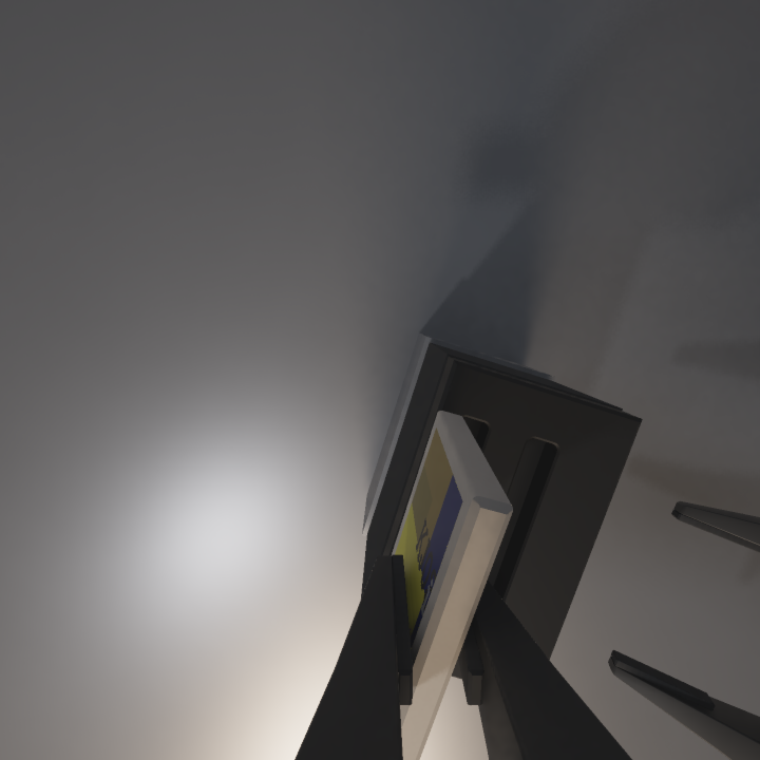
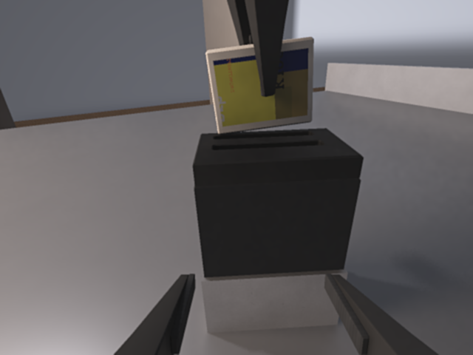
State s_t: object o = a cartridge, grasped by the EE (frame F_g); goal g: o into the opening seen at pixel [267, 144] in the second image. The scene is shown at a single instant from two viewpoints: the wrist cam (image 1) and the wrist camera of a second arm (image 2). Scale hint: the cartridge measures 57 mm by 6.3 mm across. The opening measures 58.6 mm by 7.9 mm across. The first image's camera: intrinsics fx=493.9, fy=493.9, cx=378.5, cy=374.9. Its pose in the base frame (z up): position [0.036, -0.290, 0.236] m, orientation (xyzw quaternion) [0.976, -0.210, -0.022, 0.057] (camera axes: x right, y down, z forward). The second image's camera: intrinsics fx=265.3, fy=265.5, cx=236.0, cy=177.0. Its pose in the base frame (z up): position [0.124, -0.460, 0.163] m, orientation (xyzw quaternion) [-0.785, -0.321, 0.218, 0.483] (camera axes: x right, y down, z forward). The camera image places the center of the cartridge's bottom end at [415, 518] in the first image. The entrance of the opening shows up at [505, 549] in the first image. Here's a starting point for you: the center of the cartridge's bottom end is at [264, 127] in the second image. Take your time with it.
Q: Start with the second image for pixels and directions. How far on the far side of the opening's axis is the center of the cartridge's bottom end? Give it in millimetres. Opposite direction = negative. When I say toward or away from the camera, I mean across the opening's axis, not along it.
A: 24.6

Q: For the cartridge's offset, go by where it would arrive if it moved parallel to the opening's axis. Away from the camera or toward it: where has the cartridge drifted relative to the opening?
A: Away from it

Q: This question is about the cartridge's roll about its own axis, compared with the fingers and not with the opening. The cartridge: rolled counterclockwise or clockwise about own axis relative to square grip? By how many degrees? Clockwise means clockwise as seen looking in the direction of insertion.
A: 16 deg clockwise

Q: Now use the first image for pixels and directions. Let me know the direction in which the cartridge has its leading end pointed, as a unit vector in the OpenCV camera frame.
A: [0.00, -0.21, 0.98]

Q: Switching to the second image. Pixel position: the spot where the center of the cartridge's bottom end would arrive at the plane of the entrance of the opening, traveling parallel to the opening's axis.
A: [264, 131]

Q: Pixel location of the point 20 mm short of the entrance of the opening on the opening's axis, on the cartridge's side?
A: [268, 106]

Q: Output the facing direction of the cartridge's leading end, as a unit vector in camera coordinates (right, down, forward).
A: [0.12, 0.87, 0.48]

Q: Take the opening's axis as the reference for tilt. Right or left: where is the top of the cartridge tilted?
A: left

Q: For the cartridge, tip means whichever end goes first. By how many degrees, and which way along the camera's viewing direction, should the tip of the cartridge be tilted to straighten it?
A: 3° toward the camera

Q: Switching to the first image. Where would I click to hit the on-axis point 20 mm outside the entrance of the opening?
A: [527, 593]

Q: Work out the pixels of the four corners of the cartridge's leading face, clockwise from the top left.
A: [440, 413], [458, 418], [392, 614], [376, 610]

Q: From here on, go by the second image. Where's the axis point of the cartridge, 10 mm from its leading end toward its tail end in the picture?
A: [263, 111]

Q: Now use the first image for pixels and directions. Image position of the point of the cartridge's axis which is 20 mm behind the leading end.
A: [422, 567]

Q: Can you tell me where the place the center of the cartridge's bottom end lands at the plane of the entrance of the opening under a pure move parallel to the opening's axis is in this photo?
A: [414, 514]

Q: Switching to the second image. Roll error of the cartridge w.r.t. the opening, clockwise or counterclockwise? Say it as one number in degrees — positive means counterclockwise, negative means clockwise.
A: 1

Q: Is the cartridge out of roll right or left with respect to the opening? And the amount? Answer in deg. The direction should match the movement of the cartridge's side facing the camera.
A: 1 deg right

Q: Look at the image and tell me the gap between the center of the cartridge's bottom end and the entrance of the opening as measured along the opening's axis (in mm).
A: 2.6
